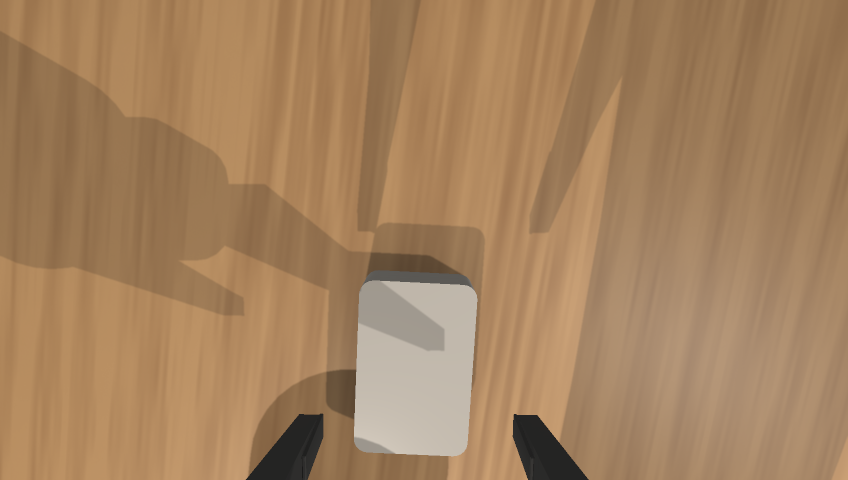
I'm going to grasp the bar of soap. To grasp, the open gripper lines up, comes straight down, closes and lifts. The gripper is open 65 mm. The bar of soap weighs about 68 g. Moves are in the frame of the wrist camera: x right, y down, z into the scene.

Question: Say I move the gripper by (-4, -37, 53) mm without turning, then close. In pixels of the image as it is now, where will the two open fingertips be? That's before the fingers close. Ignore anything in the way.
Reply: (338, 298) and (483, 299)

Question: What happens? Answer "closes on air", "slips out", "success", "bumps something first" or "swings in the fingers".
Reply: success

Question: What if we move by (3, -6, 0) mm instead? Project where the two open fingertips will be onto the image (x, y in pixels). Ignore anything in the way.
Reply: (332, 408) and (521, 409)

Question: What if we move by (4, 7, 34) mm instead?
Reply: (348, 410) and (506, 410)

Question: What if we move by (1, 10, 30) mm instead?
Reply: (341, 420) and (502, 421)

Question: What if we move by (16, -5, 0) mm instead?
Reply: (370, 410) and (559, 411)

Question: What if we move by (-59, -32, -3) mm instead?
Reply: (147, 332) and (340, 333)

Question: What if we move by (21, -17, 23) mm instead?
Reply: (389, 359) and (555, 360)
